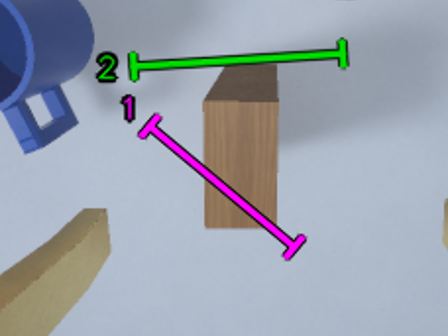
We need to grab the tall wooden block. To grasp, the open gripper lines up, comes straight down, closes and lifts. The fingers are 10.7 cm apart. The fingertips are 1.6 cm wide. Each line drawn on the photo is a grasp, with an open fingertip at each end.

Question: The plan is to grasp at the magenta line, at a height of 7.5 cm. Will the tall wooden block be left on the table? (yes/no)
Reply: yes
